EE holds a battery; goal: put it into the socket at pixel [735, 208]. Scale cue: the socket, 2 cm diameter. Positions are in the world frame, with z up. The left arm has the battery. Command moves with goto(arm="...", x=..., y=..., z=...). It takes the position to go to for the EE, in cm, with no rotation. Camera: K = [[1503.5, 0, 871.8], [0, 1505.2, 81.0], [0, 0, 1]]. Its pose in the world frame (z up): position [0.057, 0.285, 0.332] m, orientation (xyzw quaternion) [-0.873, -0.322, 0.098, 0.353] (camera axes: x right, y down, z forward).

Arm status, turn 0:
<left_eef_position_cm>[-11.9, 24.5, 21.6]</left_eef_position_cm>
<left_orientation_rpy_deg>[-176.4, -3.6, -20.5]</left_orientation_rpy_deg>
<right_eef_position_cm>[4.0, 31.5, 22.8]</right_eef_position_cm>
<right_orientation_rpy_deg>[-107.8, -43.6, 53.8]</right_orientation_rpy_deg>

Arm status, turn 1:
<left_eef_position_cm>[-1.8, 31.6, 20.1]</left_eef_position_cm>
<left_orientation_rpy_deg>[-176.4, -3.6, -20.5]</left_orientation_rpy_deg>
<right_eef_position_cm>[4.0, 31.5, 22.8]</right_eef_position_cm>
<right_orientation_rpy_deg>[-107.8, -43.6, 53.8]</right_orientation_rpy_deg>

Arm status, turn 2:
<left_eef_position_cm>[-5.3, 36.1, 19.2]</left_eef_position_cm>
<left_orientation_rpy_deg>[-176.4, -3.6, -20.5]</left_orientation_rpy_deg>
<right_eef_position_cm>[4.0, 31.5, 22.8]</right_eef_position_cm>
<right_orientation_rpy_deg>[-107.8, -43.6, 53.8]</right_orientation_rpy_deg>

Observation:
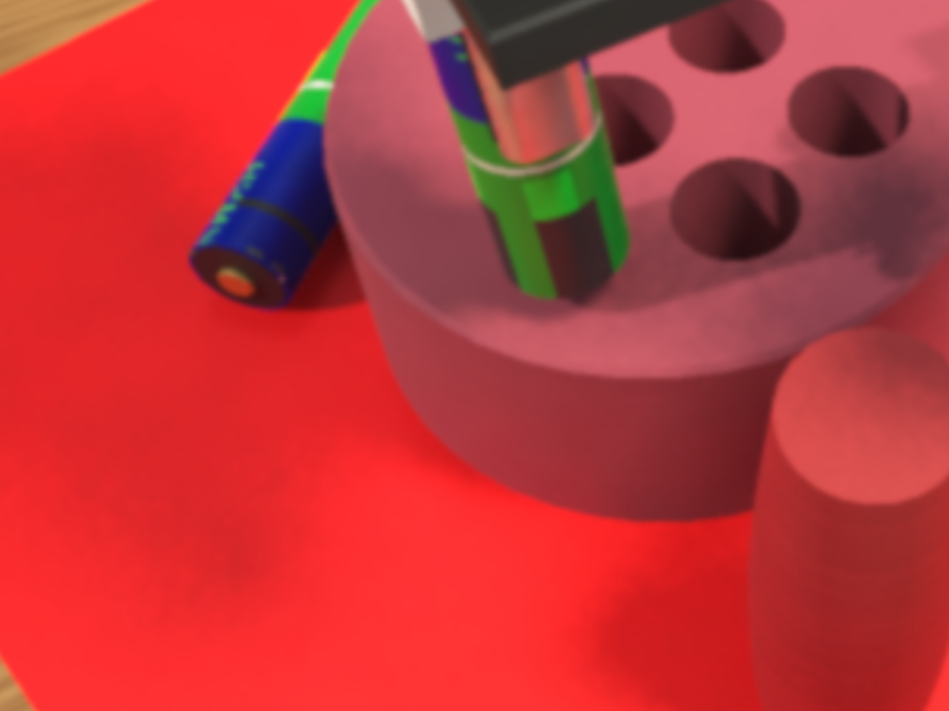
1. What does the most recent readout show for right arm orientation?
[-107.8, -43.6, 53.8]

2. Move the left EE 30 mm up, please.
goto(arm="left", x=-5.3, y=36.1, z=22.2)
